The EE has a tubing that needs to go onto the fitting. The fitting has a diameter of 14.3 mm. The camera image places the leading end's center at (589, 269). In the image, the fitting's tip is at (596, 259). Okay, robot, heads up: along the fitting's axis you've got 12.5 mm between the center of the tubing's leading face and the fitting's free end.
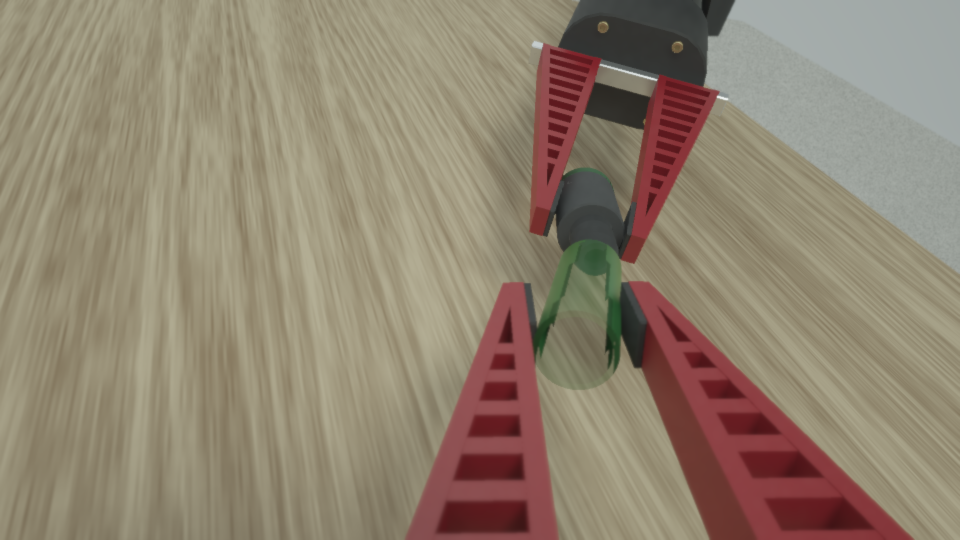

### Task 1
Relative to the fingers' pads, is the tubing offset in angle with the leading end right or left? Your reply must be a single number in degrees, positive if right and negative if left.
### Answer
13
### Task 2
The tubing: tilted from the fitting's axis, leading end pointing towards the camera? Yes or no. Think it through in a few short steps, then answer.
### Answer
If it were straight, the tubing would be seen about 29° from end-on
It's seen about 18° from end-on
Its back end leans 29 - 18 = 11° towards the camera, so its leading end points away from the camera
=> No
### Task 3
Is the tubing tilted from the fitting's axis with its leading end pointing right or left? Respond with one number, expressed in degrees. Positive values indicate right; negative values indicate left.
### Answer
6
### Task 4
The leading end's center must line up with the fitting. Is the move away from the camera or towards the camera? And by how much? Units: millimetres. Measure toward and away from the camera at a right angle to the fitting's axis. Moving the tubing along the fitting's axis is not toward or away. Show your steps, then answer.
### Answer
Leading end at (589, 269), fitting at (596, 259)
Gap along the axis ≈ 12.5 mm
Pushed straight on, it lands at (586, 249)
Its miss has a component of 11.8 px towards the camera
Scale that way ≈ 2.97 px/mm
Offset = 11.8 / 2.97 = 4.0 mm
=> Away, 4.0 mm
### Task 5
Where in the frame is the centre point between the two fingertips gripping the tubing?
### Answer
(574, 303)
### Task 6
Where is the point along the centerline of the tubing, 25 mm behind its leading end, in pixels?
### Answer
(584, 301)
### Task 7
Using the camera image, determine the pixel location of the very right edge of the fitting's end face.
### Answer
(614, 256)
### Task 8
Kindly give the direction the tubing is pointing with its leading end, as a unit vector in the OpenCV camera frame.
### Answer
[0.21, -0.30, 0.93]
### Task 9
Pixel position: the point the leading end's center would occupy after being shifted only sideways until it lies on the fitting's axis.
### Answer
(600, 280)
